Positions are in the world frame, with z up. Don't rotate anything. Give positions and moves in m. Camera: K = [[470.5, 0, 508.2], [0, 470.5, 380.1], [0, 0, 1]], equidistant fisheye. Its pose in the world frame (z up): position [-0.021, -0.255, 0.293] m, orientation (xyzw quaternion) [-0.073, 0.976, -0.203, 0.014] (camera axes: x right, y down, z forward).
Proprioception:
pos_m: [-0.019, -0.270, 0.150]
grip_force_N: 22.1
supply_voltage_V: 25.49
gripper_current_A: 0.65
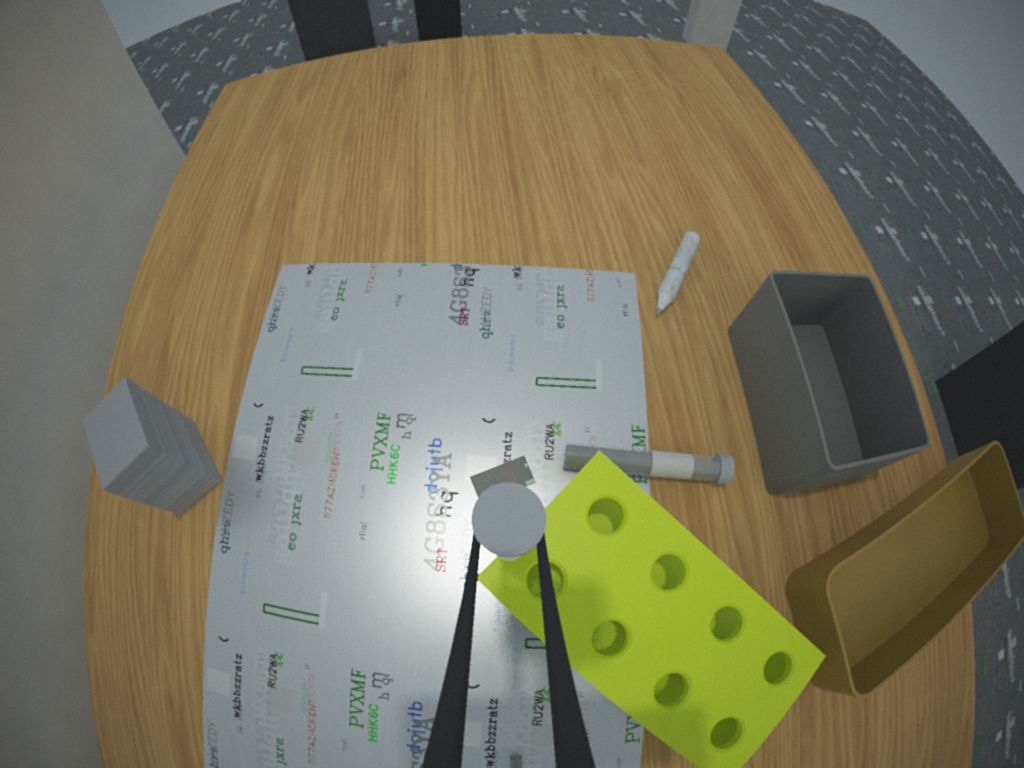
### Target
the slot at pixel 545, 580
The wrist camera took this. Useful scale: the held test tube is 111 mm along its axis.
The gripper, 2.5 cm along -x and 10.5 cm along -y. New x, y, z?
[-0.044, -0.375, 0.150]
